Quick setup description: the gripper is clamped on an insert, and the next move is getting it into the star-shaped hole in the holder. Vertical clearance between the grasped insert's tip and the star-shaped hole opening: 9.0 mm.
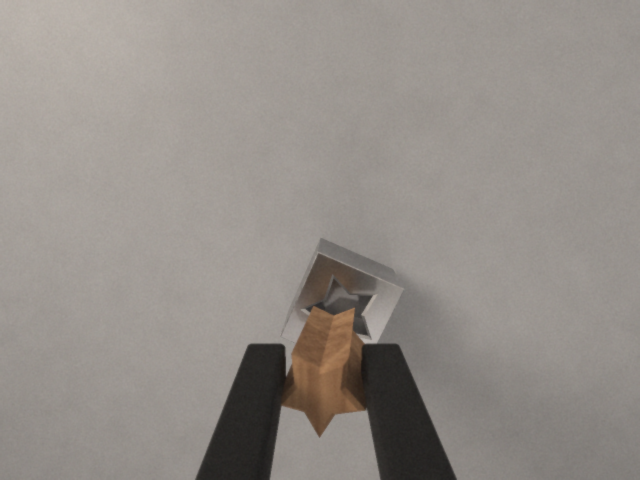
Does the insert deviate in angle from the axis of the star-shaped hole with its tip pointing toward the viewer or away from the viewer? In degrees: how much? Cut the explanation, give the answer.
away, 3 degrees
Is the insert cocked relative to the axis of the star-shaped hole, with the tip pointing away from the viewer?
yes
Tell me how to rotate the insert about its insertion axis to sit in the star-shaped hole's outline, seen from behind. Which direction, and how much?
Clockwise, 23 degrees
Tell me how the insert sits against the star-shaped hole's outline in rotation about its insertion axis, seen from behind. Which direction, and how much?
Counterclockwise, 23 degrees
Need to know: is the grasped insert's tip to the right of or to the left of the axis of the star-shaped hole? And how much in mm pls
left, 3 mm
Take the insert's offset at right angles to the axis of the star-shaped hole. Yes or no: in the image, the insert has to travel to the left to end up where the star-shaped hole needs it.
No
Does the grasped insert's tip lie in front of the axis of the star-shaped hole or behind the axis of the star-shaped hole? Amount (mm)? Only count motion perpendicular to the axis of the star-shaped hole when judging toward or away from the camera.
behind, 4 mm
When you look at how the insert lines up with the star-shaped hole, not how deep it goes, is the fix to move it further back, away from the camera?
No
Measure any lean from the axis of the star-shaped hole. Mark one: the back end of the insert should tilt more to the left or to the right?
right
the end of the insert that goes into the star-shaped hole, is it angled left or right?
right
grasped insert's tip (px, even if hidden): (334, 332)
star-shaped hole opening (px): (341, 313)
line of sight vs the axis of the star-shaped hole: 21 degrees
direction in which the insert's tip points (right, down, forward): [0.12, -0.13, 0.98]
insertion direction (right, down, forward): [0.04, -0.18, 0.98]
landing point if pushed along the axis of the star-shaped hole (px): (334, 323)
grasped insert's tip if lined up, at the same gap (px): (341, 322)
